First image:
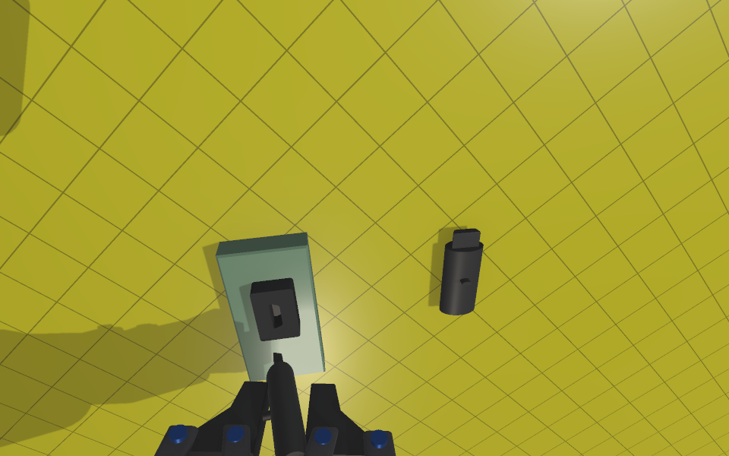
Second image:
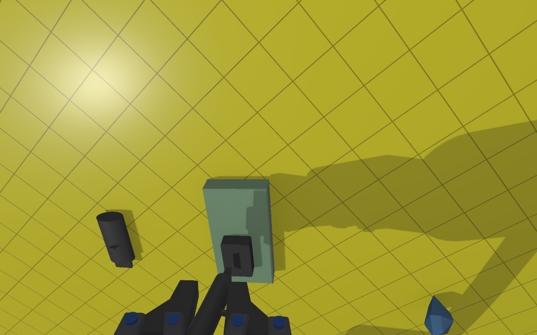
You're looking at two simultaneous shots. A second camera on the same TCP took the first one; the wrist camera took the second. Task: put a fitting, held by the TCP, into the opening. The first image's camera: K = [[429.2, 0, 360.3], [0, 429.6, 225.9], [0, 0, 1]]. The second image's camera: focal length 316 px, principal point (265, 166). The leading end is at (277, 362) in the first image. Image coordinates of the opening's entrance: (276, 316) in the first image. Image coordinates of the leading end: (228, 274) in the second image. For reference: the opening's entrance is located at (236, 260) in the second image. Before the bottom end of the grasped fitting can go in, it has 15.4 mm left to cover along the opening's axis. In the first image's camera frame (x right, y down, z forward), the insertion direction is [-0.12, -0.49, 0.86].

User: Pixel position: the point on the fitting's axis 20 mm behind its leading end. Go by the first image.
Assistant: (285, 413)
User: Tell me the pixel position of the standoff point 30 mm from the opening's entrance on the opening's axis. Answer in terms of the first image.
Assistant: (271, 384)
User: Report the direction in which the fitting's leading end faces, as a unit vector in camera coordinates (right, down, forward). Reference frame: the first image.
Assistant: [-0.28, -0.49, 0.83]
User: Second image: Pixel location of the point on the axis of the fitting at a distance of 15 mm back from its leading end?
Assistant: (216, 300)
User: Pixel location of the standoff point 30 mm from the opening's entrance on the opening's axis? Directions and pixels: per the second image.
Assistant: (224, 312)
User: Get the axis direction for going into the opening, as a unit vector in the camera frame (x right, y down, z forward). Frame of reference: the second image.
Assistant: [0.10, -0.48, 0.87]
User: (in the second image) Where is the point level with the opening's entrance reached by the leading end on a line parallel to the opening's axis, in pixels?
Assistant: (235, 250)
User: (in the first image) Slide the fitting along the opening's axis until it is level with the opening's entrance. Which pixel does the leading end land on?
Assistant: (279, 330)
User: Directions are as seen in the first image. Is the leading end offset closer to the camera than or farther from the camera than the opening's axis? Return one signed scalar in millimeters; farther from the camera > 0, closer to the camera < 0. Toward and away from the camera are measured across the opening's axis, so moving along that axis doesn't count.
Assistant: 6.8
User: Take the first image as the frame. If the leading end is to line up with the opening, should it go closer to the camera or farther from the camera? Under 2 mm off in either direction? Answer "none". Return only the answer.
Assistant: Closer
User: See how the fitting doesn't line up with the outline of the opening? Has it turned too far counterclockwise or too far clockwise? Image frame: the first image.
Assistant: clockwise
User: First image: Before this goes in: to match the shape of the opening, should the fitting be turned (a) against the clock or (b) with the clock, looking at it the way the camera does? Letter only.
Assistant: a
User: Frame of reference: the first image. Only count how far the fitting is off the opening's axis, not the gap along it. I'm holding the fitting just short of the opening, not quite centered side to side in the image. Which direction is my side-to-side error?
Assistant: Rightward.
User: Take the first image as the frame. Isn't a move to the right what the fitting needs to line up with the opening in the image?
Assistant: No
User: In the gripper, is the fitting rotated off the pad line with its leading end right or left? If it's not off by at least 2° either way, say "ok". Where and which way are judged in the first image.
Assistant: Left
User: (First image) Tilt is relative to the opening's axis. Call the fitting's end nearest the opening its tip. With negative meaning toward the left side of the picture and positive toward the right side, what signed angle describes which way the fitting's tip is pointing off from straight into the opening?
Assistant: -9.0°
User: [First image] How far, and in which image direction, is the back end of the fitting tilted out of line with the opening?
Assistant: 9.0° to the right
